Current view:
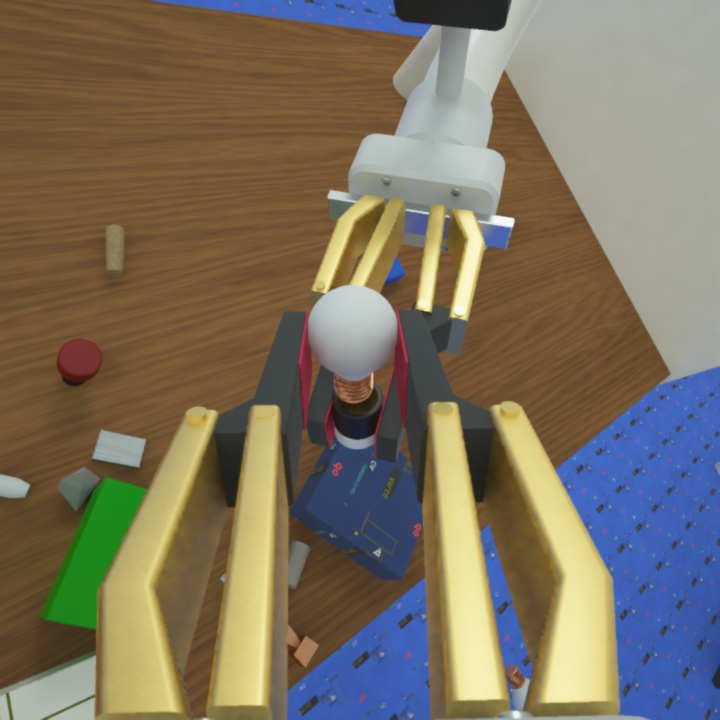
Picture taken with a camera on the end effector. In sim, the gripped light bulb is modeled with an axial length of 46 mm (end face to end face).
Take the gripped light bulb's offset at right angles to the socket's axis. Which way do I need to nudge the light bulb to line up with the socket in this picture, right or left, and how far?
Right, 1 mm
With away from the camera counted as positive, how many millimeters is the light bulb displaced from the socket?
1 mm
